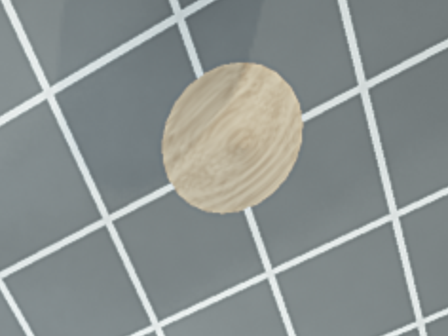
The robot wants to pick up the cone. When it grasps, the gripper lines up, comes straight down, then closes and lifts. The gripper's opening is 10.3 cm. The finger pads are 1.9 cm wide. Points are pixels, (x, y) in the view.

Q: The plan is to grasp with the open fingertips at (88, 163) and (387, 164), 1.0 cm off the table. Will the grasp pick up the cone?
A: No
